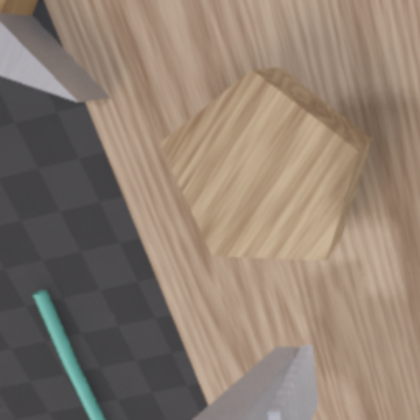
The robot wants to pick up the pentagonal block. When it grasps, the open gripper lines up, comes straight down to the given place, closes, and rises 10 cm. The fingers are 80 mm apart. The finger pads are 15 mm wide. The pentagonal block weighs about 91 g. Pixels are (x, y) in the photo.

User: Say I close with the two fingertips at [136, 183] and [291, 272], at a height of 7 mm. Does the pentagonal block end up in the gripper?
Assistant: No.
